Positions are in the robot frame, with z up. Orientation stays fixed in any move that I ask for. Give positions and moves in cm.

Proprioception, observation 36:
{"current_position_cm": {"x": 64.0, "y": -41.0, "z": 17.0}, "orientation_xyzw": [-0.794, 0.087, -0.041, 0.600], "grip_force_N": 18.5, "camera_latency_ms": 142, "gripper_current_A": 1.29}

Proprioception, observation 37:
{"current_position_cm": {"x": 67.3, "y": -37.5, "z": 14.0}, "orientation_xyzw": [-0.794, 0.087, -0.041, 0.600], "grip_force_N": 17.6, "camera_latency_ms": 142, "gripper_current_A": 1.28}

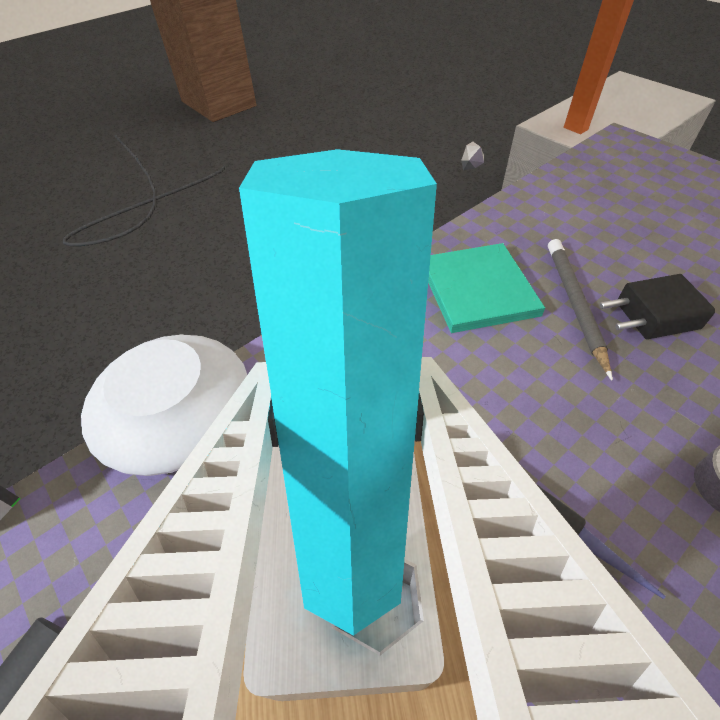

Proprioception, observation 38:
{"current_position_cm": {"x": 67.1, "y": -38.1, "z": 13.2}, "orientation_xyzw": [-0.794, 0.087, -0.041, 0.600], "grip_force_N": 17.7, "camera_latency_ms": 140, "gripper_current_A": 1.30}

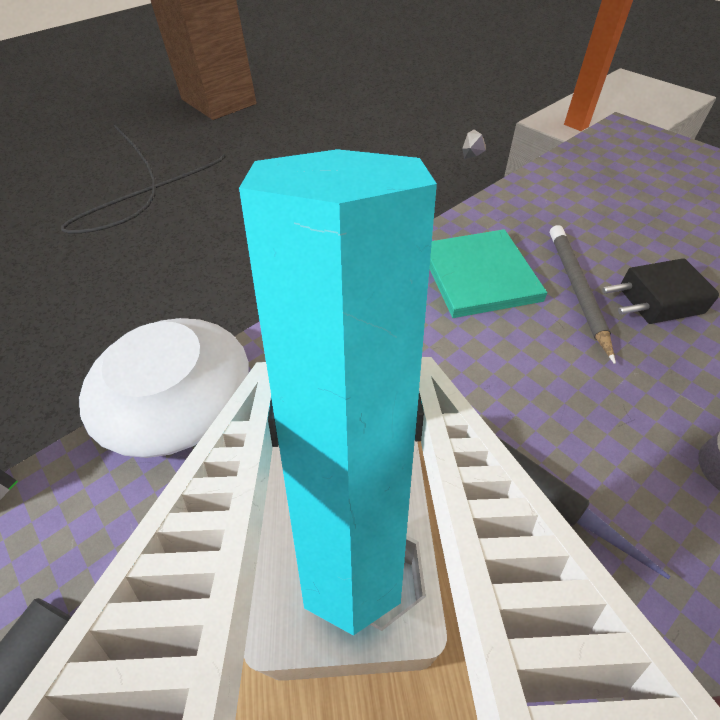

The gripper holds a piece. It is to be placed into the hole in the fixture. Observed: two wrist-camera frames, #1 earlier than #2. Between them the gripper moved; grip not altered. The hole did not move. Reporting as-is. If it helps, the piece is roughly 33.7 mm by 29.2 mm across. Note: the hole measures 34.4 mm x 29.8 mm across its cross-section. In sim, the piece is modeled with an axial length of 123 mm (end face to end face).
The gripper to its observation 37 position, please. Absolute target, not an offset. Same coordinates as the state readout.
{"x": 67.3, "y": -37.5, "z": 14.0}
